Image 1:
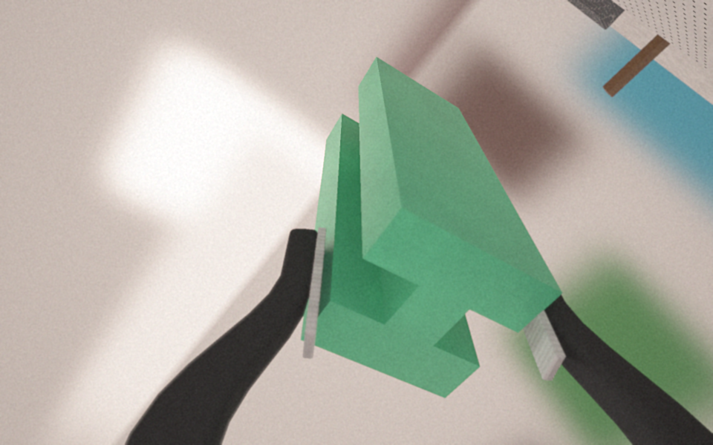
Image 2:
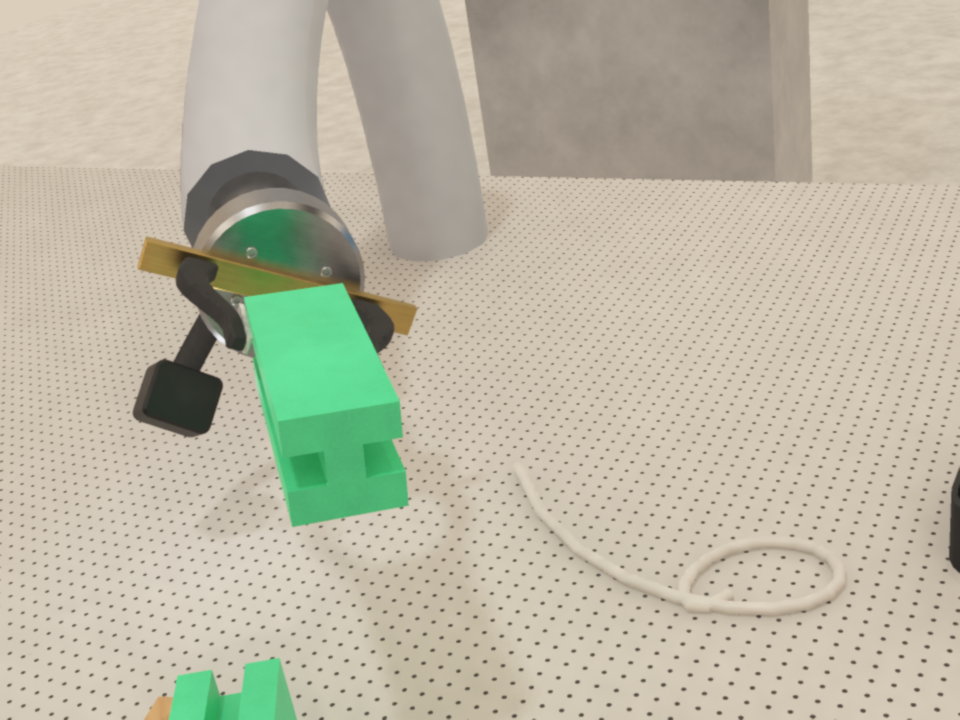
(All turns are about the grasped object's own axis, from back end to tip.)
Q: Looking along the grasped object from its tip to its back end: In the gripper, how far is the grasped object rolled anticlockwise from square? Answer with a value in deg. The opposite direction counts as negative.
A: 24
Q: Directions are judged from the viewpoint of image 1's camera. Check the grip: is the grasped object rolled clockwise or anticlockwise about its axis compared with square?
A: clockwise
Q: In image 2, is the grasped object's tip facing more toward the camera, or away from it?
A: toward
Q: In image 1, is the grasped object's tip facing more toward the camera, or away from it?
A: away
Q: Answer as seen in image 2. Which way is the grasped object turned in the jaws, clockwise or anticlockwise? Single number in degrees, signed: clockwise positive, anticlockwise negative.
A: -24
